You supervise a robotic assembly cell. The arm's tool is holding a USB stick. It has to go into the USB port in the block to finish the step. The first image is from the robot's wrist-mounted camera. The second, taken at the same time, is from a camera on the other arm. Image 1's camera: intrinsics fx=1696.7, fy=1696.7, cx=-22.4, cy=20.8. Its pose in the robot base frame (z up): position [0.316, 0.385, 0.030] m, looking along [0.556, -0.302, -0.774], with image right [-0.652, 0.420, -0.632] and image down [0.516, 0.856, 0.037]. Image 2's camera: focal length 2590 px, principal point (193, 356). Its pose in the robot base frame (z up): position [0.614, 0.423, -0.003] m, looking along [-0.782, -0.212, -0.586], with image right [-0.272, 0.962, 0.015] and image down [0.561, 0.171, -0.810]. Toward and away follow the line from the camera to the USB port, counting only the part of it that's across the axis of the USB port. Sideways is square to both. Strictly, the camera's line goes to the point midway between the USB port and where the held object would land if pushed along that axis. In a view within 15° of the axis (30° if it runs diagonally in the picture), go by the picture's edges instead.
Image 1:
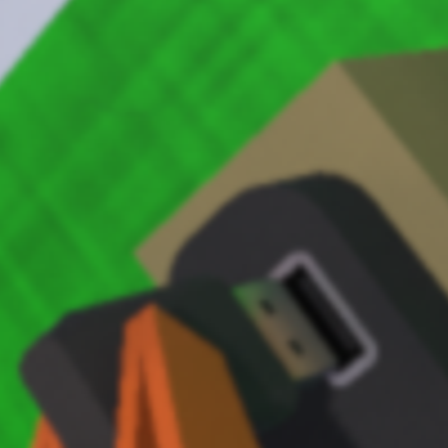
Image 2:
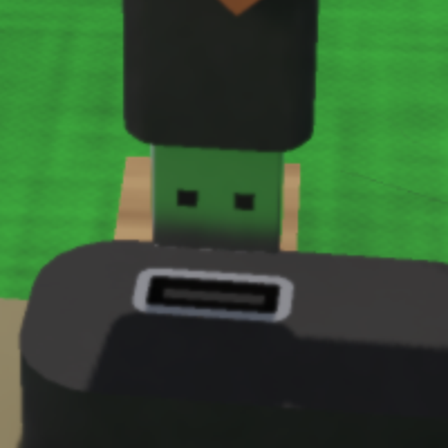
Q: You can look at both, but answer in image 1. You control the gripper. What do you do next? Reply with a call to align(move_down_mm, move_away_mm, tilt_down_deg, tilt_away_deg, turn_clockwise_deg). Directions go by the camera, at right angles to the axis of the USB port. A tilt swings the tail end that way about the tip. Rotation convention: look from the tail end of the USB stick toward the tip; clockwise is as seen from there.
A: align(-0.2, 0.1, 0, 0, 0)
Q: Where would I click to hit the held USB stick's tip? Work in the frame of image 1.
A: (293, 330)
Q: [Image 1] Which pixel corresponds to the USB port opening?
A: (319, 318)
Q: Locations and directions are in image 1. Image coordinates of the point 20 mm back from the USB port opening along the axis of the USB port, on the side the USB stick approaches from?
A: (229, 351)
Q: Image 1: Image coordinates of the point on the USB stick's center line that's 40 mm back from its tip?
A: (82, 403)
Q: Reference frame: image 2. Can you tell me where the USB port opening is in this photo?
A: (213, 294)
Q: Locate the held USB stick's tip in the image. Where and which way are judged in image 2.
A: (217, 238)
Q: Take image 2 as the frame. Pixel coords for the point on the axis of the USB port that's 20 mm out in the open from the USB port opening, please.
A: (217, 114)
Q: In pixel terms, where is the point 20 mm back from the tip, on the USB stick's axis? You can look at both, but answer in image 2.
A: (220, 51)
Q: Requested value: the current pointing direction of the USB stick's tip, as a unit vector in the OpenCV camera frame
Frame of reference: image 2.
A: [-0.01, 0.81, 0.58]
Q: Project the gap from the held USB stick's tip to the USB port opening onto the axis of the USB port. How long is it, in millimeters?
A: 6.4 mm
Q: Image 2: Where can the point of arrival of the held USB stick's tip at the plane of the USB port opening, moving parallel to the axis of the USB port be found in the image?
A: (216, 294)
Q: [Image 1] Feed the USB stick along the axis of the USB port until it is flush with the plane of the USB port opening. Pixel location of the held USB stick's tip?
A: (321, 320)
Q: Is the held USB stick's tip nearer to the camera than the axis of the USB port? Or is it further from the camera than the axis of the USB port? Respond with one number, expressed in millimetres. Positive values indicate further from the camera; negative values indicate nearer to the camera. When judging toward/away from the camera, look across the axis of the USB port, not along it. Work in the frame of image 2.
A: 0.0
